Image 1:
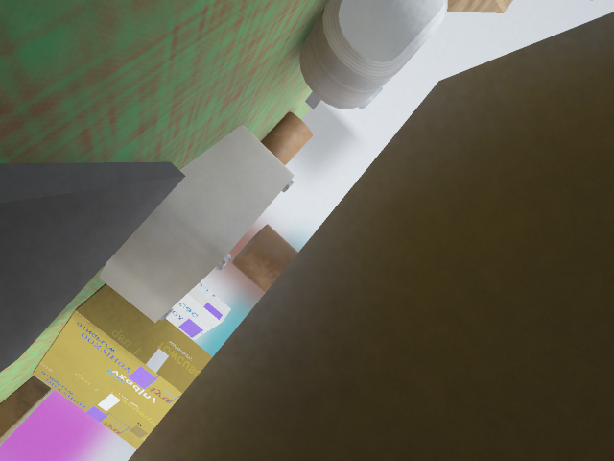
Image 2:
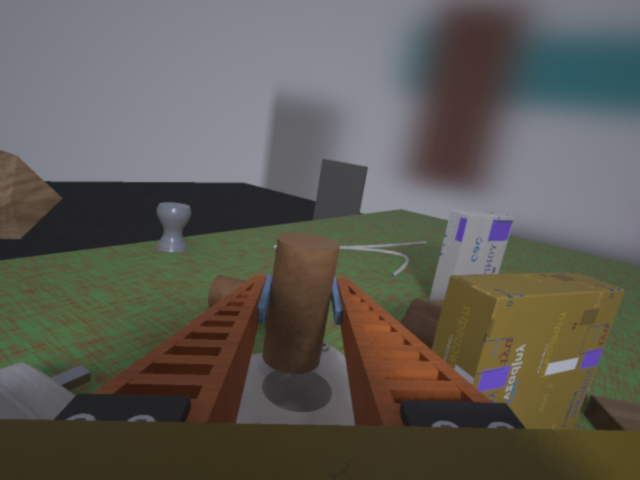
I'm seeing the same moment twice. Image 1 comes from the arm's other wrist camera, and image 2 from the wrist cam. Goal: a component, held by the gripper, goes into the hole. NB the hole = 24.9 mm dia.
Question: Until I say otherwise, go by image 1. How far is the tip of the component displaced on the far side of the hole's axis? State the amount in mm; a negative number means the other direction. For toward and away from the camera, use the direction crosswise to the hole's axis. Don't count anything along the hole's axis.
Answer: 7.5
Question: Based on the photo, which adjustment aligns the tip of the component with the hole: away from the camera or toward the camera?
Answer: Toward
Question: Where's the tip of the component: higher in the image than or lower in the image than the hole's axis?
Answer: Higher
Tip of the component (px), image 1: (249, 243)
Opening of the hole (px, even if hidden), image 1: (227, 245)
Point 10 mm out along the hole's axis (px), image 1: (247, 262)
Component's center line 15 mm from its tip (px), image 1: (276, 267)
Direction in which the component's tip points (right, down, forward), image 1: [-0.72, -0.68, -0.17]
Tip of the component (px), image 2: (291, 357)
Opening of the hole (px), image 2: (297, 388)
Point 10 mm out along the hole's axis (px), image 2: (301, 363)
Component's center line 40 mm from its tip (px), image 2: (306, 254)
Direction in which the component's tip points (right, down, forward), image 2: [-0.15, 0.96, 0.25]
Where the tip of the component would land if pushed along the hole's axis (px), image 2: (288, 371)
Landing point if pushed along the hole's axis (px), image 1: (238, 232)
